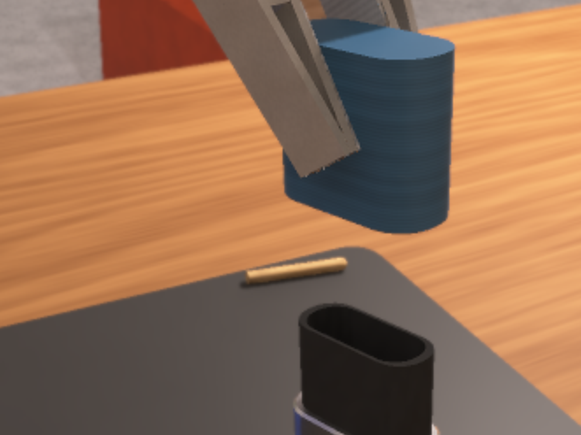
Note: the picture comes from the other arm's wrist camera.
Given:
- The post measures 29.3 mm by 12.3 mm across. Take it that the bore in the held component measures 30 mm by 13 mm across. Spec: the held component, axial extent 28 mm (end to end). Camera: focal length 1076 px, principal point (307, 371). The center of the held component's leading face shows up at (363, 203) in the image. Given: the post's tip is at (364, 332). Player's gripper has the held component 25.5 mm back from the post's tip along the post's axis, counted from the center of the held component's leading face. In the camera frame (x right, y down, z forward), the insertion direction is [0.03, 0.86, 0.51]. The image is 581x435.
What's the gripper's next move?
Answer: It's lined up and straight, so push it straight on.
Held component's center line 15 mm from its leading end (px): (363, 117)
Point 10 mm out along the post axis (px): (364, 284)
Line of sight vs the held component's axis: 68 degrees
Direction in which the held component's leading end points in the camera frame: [0.03, 0.86, 0.51]
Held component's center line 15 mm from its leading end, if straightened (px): (363, 117)
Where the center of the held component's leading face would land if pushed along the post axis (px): (364, 332)
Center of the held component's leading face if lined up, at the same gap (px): (363, 203)
